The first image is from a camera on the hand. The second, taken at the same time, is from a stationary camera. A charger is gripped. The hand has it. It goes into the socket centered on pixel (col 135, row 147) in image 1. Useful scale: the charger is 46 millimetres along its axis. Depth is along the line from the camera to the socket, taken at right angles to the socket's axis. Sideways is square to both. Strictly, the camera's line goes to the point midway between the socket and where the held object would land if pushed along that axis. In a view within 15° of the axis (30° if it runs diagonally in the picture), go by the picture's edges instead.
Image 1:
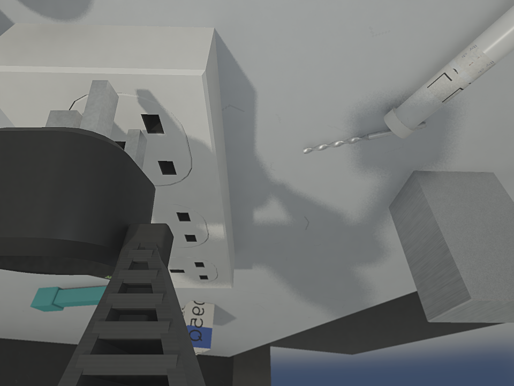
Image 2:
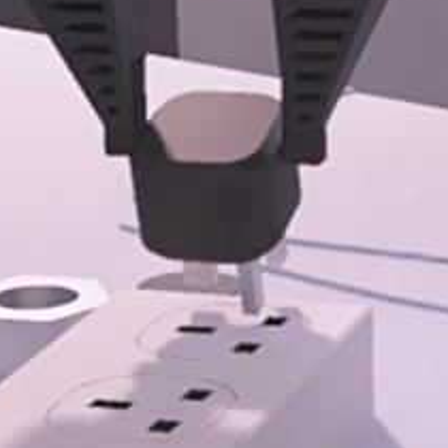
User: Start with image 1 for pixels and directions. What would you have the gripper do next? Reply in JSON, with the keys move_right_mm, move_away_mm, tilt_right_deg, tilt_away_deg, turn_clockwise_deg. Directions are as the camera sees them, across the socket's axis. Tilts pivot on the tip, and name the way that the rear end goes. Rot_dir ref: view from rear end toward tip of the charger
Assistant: {"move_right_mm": 15.5, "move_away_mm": 13.3, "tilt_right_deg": -10, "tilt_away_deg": -13, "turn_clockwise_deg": 1}
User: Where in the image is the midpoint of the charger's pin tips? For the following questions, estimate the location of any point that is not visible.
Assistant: (93, 113)
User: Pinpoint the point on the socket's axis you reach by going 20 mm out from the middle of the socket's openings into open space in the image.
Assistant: (119, 189)
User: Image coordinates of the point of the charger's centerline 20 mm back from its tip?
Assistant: (77, 172)
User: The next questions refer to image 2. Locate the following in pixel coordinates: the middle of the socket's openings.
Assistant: (224, 331)
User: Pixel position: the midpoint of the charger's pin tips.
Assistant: (230, 284)
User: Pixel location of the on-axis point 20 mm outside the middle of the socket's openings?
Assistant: (221, 254)
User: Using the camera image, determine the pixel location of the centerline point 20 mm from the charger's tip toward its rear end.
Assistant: (221, 216)
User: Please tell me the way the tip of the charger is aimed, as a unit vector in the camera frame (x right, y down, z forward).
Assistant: [0.11, 0.80, 0.59]
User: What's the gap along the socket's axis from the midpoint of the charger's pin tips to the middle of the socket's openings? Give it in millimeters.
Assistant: 6.2 mm
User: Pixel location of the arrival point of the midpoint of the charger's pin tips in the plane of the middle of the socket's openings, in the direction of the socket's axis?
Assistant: (231, 307)
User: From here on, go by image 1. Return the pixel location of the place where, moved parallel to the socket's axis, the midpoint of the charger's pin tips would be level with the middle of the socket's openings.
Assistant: (99, 101)
